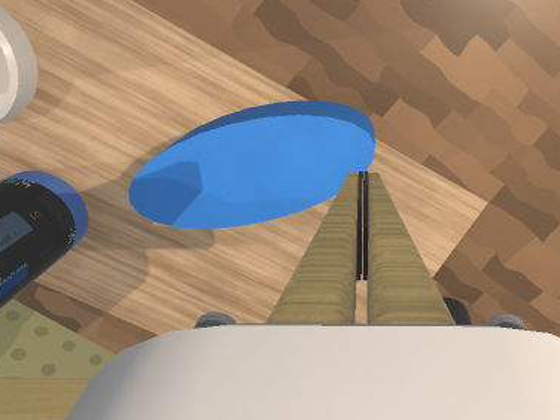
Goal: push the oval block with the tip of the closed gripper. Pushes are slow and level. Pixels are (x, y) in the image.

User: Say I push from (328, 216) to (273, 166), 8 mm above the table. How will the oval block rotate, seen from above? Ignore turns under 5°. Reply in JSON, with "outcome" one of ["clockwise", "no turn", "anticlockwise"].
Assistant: {"outcome": "no turn"}
